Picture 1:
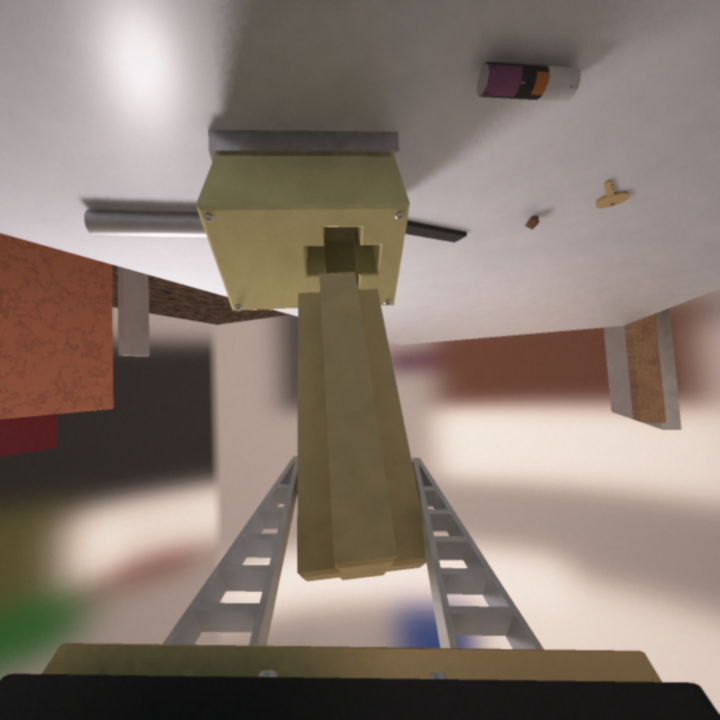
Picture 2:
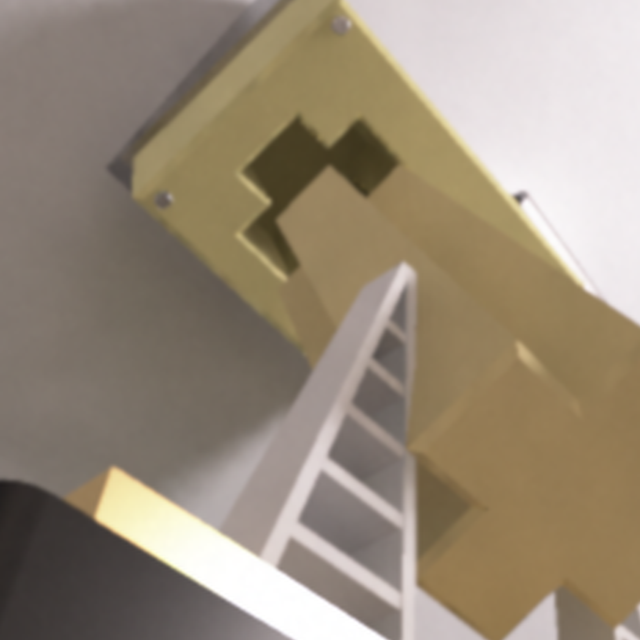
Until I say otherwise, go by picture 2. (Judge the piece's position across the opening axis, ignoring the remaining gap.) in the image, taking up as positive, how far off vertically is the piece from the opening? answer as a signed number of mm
-3.5 mm
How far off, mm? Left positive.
-2.4 mm
